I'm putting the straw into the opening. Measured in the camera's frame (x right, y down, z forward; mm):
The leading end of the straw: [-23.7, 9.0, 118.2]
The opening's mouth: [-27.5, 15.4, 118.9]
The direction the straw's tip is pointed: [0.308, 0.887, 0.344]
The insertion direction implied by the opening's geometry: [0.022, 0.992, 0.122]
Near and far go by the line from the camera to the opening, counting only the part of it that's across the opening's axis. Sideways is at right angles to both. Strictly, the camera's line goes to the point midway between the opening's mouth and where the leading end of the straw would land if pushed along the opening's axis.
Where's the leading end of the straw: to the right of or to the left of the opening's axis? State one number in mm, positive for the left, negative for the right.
-3.9
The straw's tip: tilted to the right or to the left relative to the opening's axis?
right
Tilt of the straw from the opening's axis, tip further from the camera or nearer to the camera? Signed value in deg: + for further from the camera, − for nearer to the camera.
+10
